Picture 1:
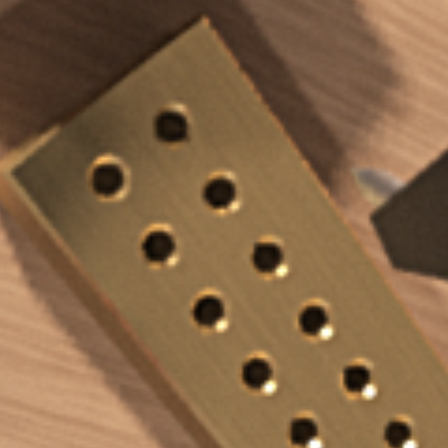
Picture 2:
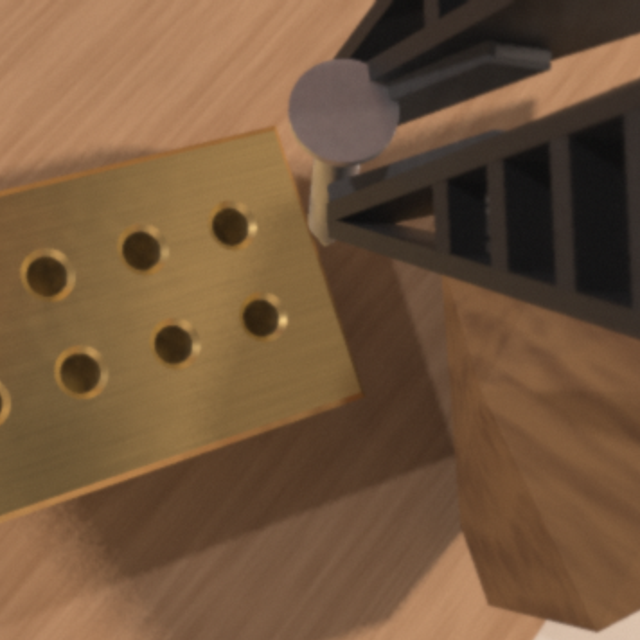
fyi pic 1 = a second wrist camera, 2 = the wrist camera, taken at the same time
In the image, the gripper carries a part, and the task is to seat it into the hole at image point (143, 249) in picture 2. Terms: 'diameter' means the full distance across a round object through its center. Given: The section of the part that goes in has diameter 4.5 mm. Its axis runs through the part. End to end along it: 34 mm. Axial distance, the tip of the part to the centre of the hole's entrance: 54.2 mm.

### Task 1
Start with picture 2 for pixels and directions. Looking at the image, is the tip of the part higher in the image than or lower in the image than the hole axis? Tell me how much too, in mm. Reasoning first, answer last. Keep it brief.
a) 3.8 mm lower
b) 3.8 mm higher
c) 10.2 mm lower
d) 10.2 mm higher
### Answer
Tip at (326, 243), hole at (143, 249)
Gap along the axis ≈ 54.2 mm
Pushed straight in, it lands at (190, 320)
Its miss has a component of 66.8 px toward the bottom of the picture
Scale that way ≈ 6.55 px/mm
Offset = 66.8 / 6.55 = 10.2 mm
Answer: c

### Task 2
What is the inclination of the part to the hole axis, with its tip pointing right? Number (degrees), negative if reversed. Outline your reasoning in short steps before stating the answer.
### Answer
Tip at (326, 243)
30 mm back along its center line: (341, 129)
If it were straight, that would be at (447, 173)
The difference has a component of 98.0 px left
At about 9.83 px/mm, that's 98.0 / 9.83 = 10.0 mm
Its rear end leans asin(10.0 / 30) = 19° that way, so its tip points right
Answer: 19

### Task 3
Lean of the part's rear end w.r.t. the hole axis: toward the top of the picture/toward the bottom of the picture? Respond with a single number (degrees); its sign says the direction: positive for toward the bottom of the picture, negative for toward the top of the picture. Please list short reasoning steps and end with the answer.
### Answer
Tip at (326, 243)
30 mm back along its center line: (341, 129)
If it were straight, that would be at (447, 173)
The difference has a component of 36.9 px toward the top of the picture
At about 10.49 px/mm, that's 36.9 / 10.49 = 3.5 mm
Its rear end leans asin(3.5 / 30) = 7° that way, so its tip points toward the bottom of the picture
Answer: -7
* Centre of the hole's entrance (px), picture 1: (160, 246)
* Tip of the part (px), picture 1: (353, 170)
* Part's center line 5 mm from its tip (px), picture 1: (370, 181)
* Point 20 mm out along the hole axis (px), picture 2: (180, 218)
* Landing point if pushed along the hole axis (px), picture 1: (200, 187)

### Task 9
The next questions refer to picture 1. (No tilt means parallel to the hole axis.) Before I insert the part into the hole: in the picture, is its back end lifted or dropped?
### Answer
Dropped

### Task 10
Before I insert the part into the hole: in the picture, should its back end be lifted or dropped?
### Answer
Lifted
